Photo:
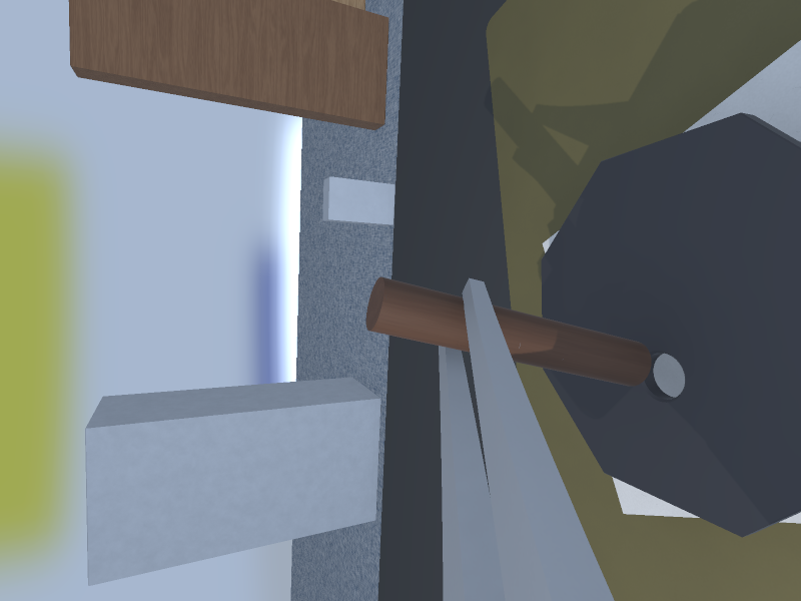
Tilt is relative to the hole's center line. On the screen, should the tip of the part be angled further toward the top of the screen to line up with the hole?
Yes
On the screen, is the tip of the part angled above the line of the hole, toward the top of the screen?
No
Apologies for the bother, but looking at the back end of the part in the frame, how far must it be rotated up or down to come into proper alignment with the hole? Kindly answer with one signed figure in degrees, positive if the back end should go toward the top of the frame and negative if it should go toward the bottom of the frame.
-15°
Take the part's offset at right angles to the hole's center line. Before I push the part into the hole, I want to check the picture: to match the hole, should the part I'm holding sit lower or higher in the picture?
lower
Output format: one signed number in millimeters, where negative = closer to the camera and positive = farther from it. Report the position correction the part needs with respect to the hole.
-2
